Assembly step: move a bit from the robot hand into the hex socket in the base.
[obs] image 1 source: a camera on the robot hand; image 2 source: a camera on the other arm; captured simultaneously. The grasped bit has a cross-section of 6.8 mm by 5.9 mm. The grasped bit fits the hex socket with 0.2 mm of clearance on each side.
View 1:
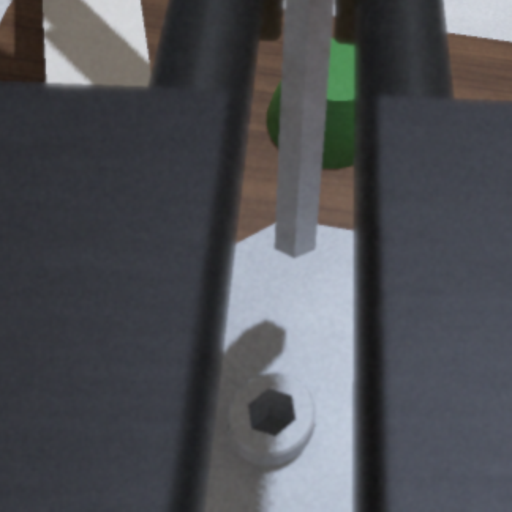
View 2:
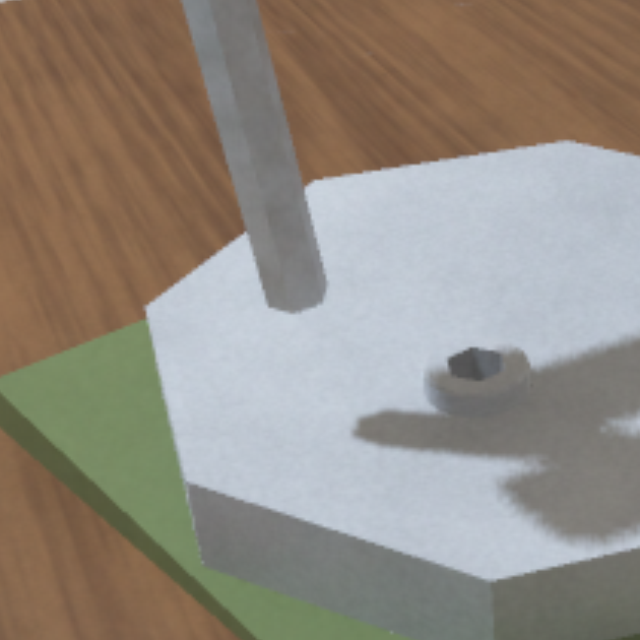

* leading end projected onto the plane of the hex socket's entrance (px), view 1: [293, 292]
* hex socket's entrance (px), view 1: [271, 411]
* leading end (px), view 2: [298, 298]
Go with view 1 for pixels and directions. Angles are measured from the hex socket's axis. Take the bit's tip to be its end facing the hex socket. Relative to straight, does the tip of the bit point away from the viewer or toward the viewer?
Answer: toward
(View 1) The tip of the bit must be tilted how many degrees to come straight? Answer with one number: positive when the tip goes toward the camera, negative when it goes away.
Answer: -6°
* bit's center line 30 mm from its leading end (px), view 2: [228, 33]
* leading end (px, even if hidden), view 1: [295, 241]
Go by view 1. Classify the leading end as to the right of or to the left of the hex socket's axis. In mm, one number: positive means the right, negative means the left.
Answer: 2.8
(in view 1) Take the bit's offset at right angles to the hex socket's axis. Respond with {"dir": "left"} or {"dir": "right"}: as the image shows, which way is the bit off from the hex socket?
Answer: {"dir": "right"}
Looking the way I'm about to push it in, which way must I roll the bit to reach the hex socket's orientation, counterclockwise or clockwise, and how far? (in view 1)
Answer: Counterclockwise, 12°.
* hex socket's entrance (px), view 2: [476, 364]
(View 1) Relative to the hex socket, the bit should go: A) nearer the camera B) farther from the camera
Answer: A
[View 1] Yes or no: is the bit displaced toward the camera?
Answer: No
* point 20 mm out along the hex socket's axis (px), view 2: [466, 208]
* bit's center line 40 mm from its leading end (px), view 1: [307, 30]
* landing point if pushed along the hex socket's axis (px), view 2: [313, 403]
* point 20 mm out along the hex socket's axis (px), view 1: [272, 337]
